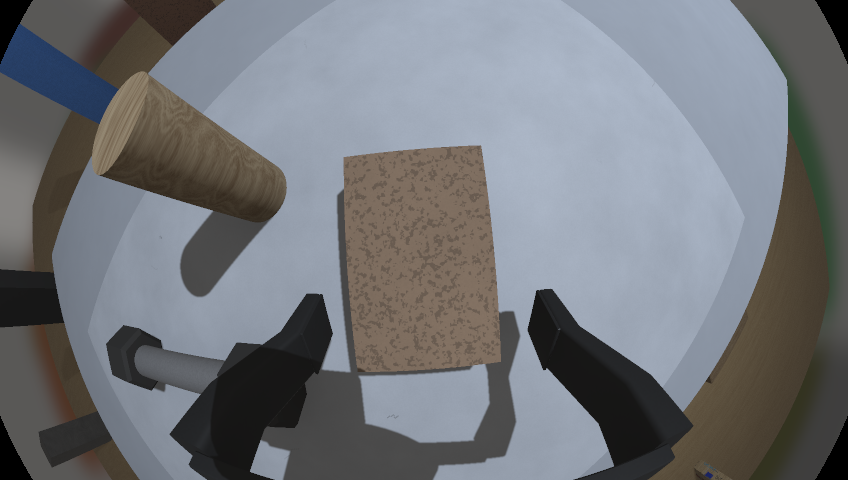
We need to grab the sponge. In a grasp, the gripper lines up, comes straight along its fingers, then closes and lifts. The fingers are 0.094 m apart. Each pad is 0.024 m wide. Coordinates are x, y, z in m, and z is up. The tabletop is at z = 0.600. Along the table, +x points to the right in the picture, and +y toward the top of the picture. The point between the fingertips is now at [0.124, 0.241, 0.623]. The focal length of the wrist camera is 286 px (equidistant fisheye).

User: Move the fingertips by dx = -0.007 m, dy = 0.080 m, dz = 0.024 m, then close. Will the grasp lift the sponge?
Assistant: No.

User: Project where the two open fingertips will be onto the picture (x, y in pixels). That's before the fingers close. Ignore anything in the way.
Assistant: [303, 129] and [525, 121]

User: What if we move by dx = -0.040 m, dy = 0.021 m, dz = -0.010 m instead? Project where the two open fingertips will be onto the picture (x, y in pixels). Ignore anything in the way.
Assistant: [265, 267] and [443, 267]

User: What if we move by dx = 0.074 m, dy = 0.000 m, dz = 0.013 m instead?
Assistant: [497, 322] and [664, 300]

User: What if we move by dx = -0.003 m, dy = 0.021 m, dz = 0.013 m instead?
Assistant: [311, 270] and [537, 266]
